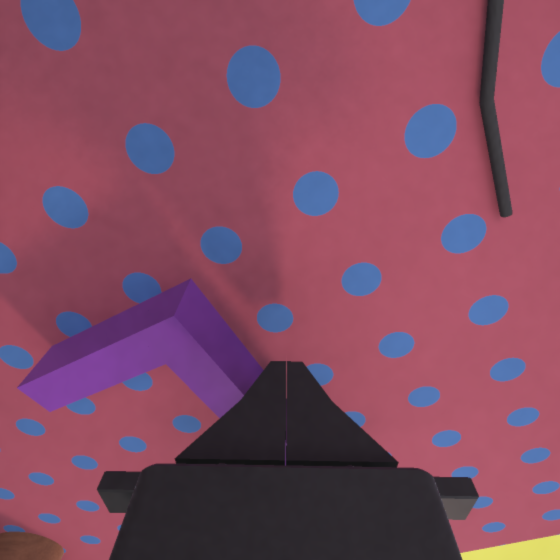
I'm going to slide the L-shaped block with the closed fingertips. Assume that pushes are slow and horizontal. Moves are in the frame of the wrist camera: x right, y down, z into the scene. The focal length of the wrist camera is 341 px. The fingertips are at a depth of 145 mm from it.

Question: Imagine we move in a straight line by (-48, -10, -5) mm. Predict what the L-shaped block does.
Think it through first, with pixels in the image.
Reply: The push goes from (286, 368) to (169, 348).
In the image, it goes mostly left.
The center of mass is at (192, 377). Projected to the push's height, it's at (190, 384).
The push's line passes above the center of mass.
Pushing left, above the center of mass, turns it counterclockwise.
Answer: It slides, and turns counterclockwise by about 15° (seen from above).

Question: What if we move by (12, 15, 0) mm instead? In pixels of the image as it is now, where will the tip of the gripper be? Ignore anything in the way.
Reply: (315, 404)

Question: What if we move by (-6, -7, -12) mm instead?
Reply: (270, 357)
